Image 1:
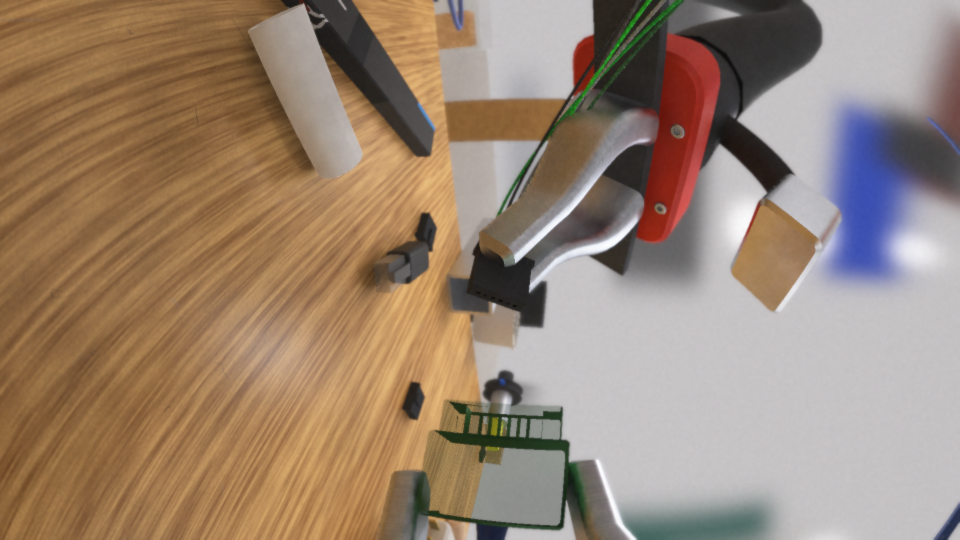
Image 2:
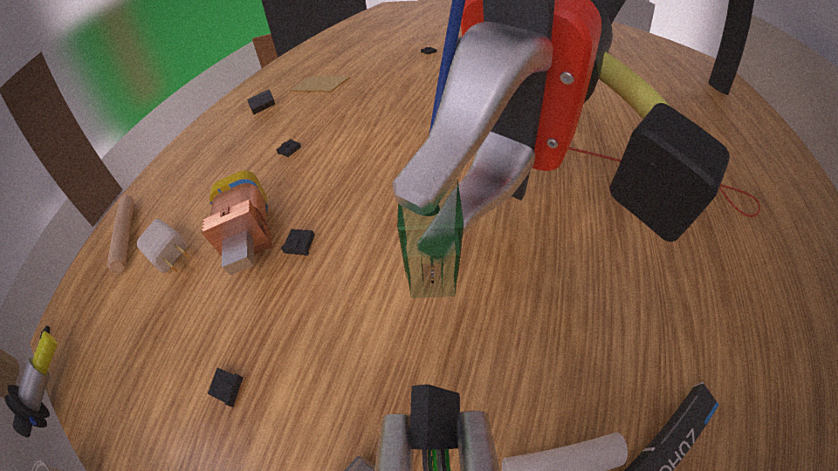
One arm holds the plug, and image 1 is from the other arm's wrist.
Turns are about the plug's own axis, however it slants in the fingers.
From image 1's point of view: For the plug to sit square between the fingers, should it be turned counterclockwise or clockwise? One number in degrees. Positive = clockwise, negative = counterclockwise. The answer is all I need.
-31

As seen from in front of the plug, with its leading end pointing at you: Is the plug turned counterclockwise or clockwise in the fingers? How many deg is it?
Clockwise, 31°

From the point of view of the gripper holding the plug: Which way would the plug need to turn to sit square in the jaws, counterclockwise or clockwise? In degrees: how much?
Clockwise, 31°

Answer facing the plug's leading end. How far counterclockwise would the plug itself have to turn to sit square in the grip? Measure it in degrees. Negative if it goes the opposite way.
+31

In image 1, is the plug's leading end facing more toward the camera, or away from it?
Toward
